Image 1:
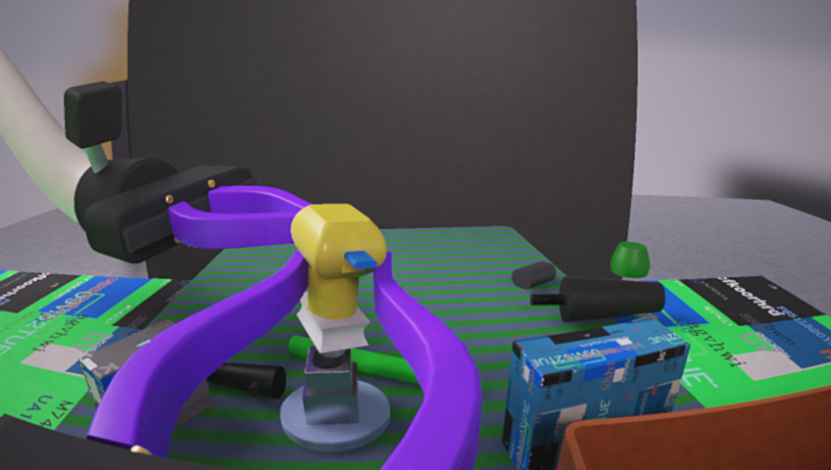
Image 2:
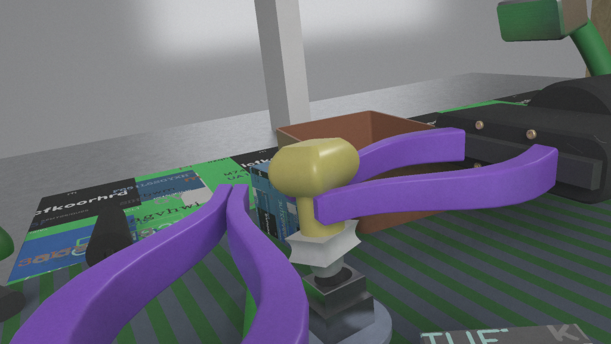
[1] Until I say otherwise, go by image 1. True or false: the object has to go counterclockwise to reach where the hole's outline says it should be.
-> False.
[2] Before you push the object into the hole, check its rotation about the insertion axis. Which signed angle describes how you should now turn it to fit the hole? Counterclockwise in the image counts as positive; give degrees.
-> -23.5°
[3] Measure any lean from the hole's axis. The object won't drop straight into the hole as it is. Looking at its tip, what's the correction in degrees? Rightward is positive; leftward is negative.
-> +6.9°
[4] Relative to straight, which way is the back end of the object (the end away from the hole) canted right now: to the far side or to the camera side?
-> Camera side
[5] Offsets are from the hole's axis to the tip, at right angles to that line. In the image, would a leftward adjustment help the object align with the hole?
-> Yes
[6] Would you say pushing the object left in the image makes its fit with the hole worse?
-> No
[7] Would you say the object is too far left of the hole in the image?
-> No
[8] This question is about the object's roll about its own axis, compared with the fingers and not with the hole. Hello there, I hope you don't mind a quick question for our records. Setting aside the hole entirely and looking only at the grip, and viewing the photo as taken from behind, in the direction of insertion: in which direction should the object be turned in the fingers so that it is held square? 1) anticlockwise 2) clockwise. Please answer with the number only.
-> 2
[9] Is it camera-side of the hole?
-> No.
